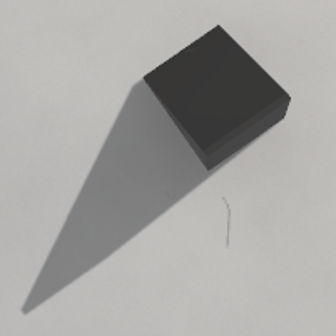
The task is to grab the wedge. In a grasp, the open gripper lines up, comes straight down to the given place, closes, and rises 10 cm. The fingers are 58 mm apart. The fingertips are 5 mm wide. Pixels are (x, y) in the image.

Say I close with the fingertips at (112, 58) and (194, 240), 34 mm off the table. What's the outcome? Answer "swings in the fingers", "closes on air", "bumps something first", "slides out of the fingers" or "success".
closes on air
